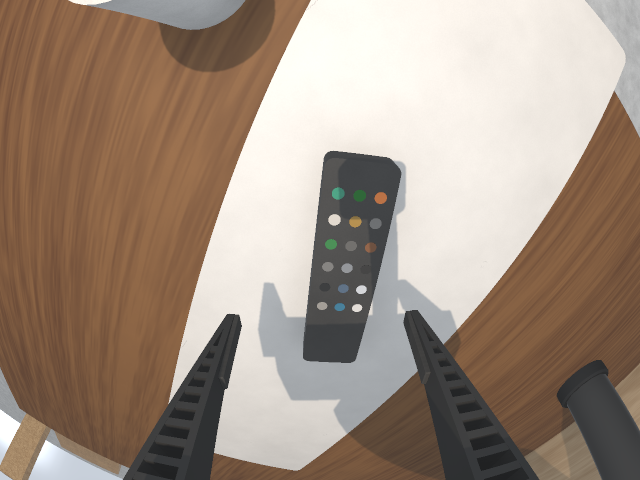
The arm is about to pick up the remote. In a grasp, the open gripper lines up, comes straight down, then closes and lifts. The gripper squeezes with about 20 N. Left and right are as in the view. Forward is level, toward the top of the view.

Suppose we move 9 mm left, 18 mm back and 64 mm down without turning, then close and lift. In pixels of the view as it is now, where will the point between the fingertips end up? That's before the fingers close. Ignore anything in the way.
(306, 274)

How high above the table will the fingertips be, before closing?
2 mm

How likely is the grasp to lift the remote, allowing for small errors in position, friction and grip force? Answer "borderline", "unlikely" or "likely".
unlikely

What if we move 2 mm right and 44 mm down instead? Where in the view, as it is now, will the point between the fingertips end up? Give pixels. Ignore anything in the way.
(324, 269)

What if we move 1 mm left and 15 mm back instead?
(320, 341)

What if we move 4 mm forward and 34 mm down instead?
(321, 273)

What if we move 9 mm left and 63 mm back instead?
(307, 391)
